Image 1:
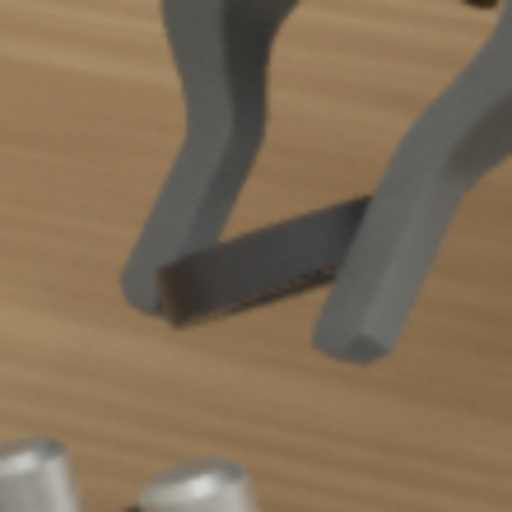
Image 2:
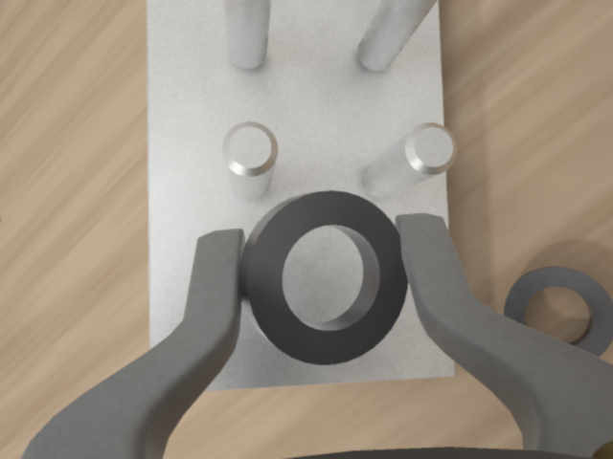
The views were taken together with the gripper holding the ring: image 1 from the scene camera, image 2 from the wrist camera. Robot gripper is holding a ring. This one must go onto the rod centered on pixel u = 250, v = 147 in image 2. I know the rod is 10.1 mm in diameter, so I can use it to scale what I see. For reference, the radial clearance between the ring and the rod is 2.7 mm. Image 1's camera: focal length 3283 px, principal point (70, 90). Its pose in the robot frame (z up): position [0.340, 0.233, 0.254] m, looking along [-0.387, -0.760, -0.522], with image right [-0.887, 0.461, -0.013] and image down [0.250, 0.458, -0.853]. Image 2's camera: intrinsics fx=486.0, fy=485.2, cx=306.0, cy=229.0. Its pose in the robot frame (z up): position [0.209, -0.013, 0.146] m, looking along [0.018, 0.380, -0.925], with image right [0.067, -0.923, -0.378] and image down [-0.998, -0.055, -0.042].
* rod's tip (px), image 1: (188, 471)
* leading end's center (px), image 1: (299, 288)
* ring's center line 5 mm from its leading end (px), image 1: (282, 238)
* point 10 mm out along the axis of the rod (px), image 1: (158, 366)
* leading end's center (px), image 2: (318, 273)
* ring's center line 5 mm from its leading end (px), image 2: (331, 277)
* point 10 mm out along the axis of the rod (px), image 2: (250, 132)
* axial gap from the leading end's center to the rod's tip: 9.5 mm
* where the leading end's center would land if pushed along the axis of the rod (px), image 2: (311, 272)
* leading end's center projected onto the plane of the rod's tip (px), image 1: (326, 382)

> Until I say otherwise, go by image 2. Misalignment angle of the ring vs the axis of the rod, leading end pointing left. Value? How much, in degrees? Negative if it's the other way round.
+13

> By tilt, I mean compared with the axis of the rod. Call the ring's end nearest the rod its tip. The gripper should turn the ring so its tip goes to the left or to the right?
So the tip goes to the right.

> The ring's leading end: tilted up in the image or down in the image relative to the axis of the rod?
up

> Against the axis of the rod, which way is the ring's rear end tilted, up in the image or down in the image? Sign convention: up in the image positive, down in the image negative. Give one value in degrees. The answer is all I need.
-4

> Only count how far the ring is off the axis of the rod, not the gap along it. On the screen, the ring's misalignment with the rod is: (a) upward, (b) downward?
(b) downward

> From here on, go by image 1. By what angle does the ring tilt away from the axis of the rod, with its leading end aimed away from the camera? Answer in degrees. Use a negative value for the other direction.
-14

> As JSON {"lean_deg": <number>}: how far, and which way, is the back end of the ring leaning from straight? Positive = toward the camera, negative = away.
{"lean_deg": -14}
